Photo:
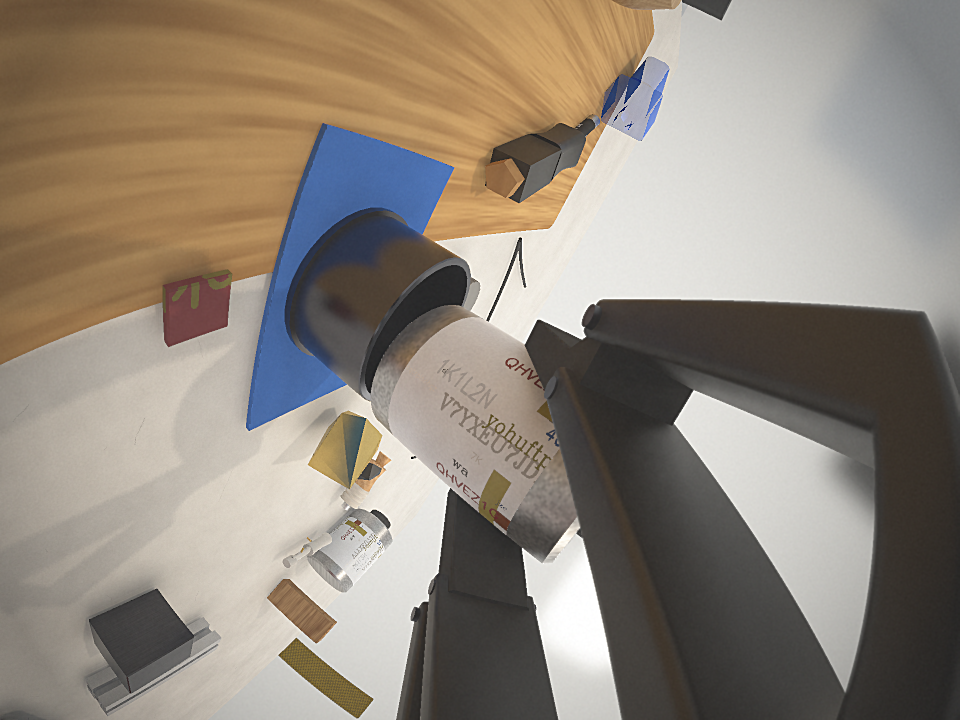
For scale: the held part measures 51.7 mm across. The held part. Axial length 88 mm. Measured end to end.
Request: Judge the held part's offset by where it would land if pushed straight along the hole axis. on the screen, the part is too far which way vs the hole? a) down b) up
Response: a
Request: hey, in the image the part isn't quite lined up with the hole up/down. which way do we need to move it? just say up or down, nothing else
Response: up
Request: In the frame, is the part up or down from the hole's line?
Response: It's down from the line in the frame.
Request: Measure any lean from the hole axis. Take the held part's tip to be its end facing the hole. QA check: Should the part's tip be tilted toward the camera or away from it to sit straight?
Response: The tip should be tilted 16° toward the camera.
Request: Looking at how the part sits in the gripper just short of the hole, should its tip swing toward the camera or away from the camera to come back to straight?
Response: Its tip should swing 16° toward the camera.
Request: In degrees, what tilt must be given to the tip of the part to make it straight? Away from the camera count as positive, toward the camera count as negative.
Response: -16°
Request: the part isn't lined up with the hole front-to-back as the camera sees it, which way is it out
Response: back, away from the camera
